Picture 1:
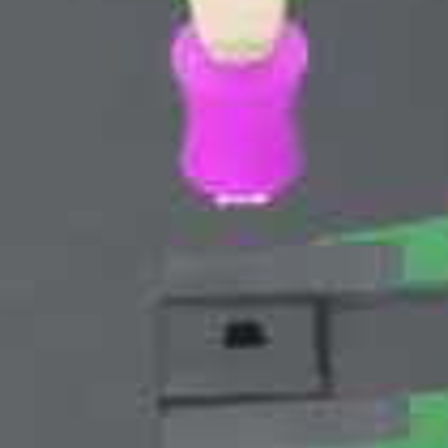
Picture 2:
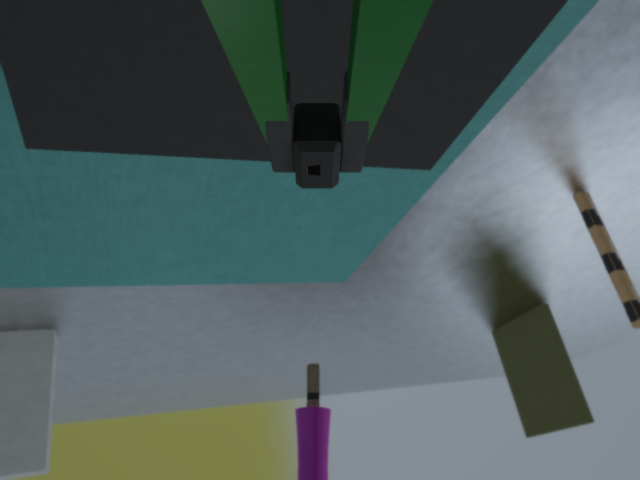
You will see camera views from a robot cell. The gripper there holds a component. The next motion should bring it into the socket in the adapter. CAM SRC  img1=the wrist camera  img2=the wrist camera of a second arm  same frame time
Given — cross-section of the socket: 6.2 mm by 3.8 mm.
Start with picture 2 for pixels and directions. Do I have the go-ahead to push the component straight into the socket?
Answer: Yes. It's lined up and straight, so push it straight in.
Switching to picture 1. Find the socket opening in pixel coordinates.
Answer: x=244, y=333
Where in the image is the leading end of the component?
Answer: x=242, y=191
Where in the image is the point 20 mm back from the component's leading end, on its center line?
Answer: x=241, y=127
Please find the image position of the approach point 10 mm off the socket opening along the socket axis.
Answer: x=244, y=313
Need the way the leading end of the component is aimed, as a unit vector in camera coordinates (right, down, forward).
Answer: [0.01, 0.26, 0.97]
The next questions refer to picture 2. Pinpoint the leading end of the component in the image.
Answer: x=313, y=365
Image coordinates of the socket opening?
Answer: x=313, y=170
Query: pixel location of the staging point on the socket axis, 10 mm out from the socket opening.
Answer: x=313, y=198
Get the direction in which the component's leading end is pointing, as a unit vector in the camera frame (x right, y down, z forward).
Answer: [0.00, -0.90, 0.43]
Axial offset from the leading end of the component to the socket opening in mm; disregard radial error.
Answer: 59.7 mm
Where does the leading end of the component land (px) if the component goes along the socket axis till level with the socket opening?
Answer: x=313, y=170
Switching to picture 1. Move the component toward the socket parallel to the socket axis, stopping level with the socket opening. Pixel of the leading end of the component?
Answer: x=244, y=333
